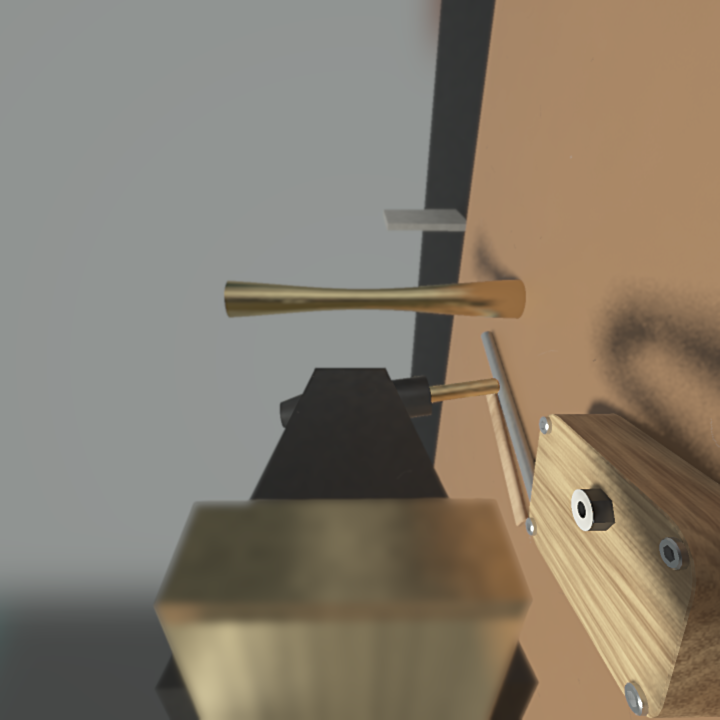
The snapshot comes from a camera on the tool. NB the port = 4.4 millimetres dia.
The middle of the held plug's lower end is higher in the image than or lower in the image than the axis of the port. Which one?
higher
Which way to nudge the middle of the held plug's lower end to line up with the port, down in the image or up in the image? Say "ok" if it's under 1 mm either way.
down
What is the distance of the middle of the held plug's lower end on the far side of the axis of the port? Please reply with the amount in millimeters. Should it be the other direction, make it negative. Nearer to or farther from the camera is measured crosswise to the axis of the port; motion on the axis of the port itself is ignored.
-10.9
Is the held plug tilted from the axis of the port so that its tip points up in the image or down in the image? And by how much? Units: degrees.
7.4° up
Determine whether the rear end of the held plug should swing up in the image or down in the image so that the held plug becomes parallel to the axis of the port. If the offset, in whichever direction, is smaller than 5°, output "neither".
up
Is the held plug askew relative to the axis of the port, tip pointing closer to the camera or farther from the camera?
closer
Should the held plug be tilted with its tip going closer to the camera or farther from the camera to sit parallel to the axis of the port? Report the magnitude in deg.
2.1° farther
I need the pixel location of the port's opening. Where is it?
(581, 509)
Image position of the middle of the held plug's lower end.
(498, 385)
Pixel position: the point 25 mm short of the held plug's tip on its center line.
(400, 398)
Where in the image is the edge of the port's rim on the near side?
(586, 510)
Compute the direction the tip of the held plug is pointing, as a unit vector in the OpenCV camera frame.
[0.99, -0.14, 0.01]
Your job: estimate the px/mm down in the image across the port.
4.0
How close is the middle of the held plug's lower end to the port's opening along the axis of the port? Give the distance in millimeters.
23.6 mm
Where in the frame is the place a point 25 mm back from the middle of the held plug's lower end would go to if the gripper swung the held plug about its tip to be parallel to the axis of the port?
(399, 385)
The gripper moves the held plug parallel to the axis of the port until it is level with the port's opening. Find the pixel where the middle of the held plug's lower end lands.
(590, 384)
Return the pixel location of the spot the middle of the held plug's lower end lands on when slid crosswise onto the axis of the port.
(492, 510)
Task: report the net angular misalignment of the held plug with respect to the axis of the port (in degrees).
7.6
